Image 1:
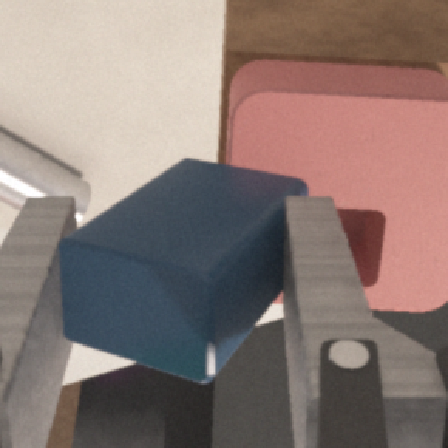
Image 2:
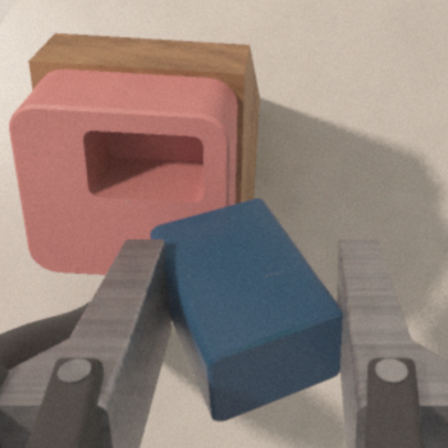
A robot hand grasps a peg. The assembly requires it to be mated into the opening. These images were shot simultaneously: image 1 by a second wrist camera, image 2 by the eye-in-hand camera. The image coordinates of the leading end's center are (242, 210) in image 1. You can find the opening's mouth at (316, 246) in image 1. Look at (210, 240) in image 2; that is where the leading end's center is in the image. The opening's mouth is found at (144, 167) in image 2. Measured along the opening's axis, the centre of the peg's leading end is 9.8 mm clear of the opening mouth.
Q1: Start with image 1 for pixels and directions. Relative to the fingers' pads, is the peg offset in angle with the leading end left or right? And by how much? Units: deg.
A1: Right, 25 degrees
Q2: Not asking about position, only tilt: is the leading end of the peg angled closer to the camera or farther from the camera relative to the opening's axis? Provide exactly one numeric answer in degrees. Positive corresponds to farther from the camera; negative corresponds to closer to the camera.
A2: 6
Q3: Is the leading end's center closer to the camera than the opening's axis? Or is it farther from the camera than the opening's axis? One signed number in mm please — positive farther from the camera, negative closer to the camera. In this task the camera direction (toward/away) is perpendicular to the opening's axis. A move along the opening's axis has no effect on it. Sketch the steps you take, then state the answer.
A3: Image 1: leading end at (242, 210), opening at (316, 246)
Image 2: leading end at (210, 240), opening at (144, 167)
Let g be the gap along the axis, d the offset away from image 1's camera, and s the offset to the right in image 1
s ≈ -13.5 mm
In image 1 it looks -9.2 mm out along the axis: 0.5 g + 0.86 d + 0.07 s = -9.2
In image 2 it looks 10.3 mm out along the axis: 0.56 g - 0.7 d + 0.44 s = 10.3
Solving: g = 9.8 mm, d = -15.3 mm
Answer: -15.3
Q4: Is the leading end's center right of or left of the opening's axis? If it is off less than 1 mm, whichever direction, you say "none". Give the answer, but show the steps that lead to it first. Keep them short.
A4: Leading end at (242, 210), opening at (316, 246)
Gap along the axis ≈ 9.8 mm
Pushed straight in, it lands at (241, 187)
Its miss has a component of 66.9 px left
Scale that way ≈ 4.96 px/mm
Offset = 66.9 / 4.96 = 13.5 mm
Answer: Left
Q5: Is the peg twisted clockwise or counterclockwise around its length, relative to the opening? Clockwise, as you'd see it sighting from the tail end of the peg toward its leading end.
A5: Counterclockwise
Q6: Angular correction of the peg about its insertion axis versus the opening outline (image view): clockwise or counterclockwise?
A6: clockwise
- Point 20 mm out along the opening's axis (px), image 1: (328, 302)
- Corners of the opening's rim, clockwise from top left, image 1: (254, 203), (387, 210), (377, 288), (248, 281)
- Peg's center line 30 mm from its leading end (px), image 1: (161, 283)
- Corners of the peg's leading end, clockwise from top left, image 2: (151, 227), (261, 197), (262, 252), (158, 284)
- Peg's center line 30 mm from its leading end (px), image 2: (262, 334)
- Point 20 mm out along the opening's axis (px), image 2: (124, 219)
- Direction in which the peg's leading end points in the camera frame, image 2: [-0.43, -0.46, 0.78]
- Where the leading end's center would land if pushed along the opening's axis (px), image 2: (215, 214)
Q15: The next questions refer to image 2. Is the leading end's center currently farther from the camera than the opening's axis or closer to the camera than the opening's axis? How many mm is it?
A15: Farther, 7.8 mm
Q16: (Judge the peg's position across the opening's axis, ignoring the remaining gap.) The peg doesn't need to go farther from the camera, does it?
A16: No, it doesn't.
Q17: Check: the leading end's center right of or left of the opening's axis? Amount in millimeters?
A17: Right, 18.7 mm
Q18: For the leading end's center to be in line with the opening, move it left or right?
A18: Left
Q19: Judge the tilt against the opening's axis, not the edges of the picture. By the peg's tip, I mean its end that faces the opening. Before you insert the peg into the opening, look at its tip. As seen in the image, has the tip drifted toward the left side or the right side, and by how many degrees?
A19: The left side, 25 degrees
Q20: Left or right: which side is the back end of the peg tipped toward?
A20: Right
